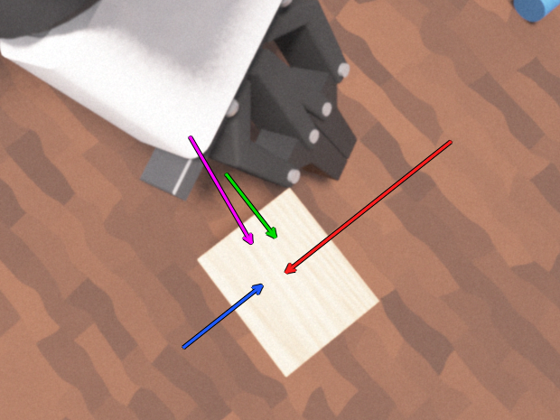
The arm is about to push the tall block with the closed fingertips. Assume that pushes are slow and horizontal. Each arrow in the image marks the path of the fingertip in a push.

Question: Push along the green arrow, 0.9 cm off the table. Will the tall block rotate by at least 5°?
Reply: Yes
